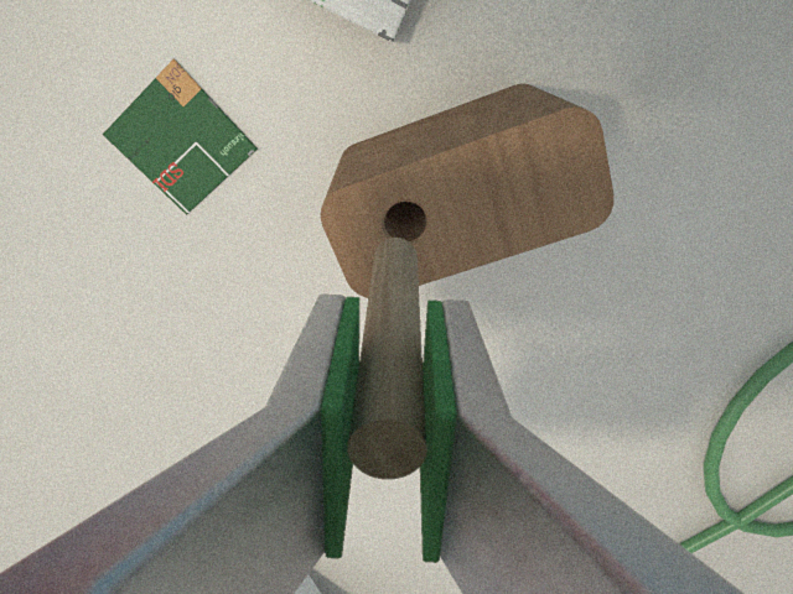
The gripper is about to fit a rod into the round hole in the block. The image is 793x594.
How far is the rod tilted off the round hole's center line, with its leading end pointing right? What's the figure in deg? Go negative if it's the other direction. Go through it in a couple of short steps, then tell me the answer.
Leading end at [395, 258]
50 mm back along its center line: [390, 384]
If it were straight, that would be at [397, 385]
The difference has a component of 7.4 px left
At about 6.56 px/mm, that's 7.4 / 6.56 = 1.1 mm
Its tail end leans asin(1.1 / 50) = 1° that way, so its leading end points right
Final answer: 1
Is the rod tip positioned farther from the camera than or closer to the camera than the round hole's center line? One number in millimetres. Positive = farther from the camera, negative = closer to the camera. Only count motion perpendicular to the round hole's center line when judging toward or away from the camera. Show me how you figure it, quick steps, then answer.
Leading end at [395, 258], round hole at [405, 222]
Gap along the axis ≈ 18.4 mm
Pushed straight in, it lands at [395, 231]
Its miss has a component of 7.9 px farther from the camera
Scale that way ≈ 3.59 px/mm
Offset = 7.9 / 3.59 = 2.2 mm
Final answer: 2.2
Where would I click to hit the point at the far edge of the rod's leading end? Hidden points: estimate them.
[396, 277]
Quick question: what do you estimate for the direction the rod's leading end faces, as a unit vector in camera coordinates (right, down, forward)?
[0.02, -0.45, 0.89]
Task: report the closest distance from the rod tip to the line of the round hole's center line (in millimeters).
3.6 mm
